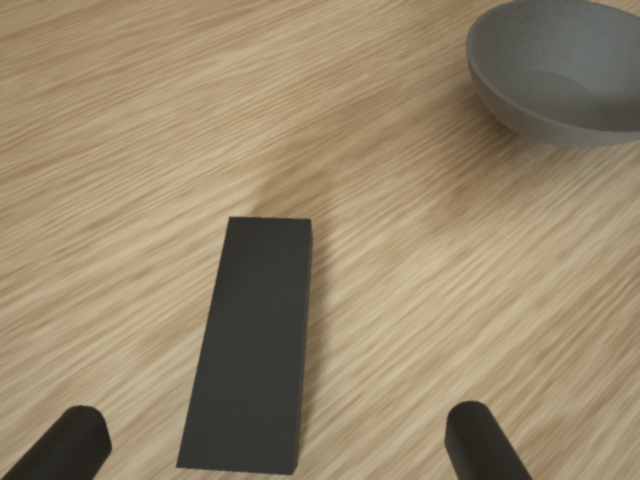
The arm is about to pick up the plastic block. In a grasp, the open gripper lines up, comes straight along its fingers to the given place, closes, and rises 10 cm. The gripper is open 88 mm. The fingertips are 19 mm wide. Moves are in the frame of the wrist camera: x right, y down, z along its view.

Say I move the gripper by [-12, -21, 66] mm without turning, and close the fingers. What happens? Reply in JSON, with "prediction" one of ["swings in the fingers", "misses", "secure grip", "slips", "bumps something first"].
{"prediction": "secure grip"}

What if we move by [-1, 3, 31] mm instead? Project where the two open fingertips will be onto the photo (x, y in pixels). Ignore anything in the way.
[165, 387] and [408, 384]

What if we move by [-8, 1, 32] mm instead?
[146, 381] and [388, 378]
